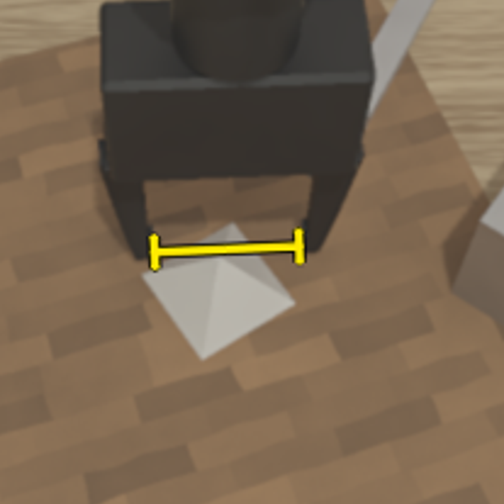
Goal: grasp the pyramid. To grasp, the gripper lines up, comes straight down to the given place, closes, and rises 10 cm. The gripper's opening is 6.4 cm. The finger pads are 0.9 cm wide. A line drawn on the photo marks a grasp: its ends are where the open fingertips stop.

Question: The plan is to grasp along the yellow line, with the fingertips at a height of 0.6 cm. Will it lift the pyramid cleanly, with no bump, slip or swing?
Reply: No.
